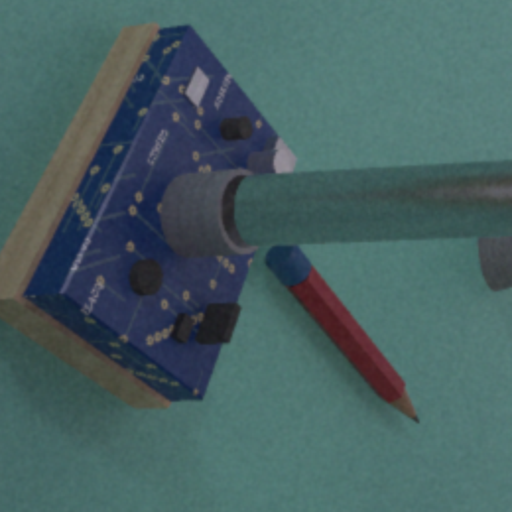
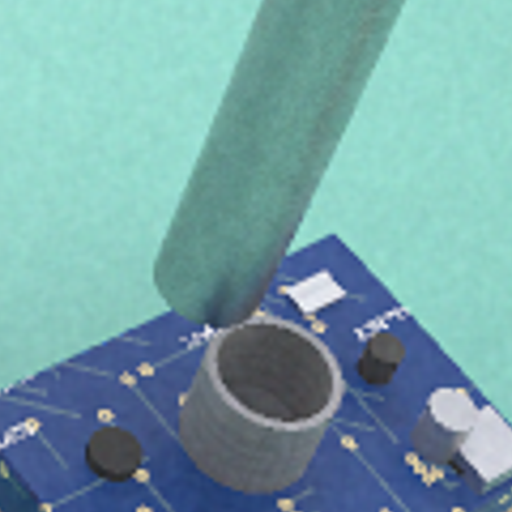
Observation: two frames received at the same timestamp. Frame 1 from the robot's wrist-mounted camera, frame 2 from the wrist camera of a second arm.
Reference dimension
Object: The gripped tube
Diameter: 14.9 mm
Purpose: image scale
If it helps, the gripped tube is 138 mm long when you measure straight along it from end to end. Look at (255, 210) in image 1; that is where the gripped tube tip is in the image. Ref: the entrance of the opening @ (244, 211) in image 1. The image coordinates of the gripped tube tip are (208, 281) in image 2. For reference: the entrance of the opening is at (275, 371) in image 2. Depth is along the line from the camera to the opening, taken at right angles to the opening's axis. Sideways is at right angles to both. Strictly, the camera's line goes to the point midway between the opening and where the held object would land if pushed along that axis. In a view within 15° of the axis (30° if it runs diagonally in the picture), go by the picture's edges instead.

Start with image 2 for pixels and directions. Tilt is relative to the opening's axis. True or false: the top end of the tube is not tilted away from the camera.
True
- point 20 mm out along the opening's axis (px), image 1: (324, 204)
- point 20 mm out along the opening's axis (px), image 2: (321, 272)
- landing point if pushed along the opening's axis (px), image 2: (184, 337)
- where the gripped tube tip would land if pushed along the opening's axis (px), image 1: (207, 214)

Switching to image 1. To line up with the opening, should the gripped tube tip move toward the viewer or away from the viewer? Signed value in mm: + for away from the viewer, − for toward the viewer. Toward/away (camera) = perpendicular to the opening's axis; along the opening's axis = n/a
+12.9

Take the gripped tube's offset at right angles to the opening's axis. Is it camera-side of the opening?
Yes.
